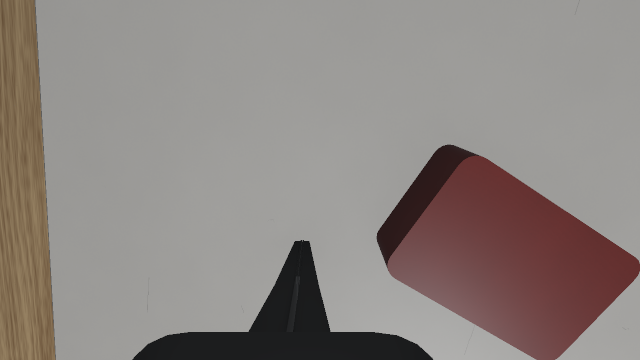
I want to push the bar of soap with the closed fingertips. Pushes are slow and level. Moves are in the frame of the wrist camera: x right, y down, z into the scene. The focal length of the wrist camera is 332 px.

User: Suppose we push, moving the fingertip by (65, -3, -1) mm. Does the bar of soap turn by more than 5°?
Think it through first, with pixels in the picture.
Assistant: The push goes from (302, 253) to (436, 247).
In the picture, it goes mostly right.
The center of mass is at (497, 252). Projected to the push's height, it's at (487, 243).
The push's line passes through the center of mass.
Pushing right, through the center of mass, slides it with almost no turn.
Answer: No
